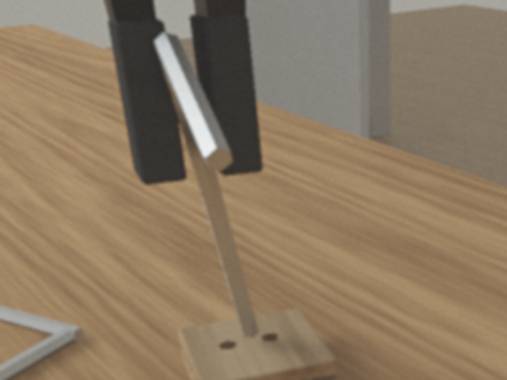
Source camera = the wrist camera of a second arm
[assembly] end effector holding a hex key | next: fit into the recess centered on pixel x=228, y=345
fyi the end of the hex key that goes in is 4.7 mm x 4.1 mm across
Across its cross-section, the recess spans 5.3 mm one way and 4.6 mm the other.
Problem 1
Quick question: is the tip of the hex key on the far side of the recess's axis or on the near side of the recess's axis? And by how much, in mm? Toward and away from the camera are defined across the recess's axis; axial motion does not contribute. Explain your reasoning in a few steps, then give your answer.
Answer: Leading end at (250, 331), recess at (228, 345)
Gap along the axis ≈ 2.8 mm
Pushed straight in, it lands at (251, 341)
Its miss has a component of 1.7 px to the far side
Scale that way ≈ 1.81 px/mm
Offset = 1.7 / 1.81 = 0.9 mm
Answer: far side, 0.9 mm
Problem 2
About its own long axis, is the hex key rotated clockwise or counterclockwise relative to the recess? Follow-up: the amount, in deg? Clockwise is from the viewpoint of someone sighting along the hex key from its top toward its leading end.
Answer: Unclear from this view: somewhere between 27 degrees clockwise and 14 degrees counterclockwise. A closer look or another angle would help.
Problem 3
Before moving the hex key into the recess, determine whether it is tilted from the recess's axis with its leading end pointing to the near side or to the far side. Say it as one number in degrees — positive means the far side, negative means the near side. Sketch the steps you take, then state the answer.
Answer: If it were straight, the hex key would be seen about 62° from end-on
It's seen about 37° from end-on
Its top leans 62 - 37 = 25° to the near side, so its leading end points to the far side
Answer: 25
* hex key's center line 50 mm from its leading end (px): (210, 190)
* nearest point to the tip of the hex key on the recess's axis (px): (227, 335)
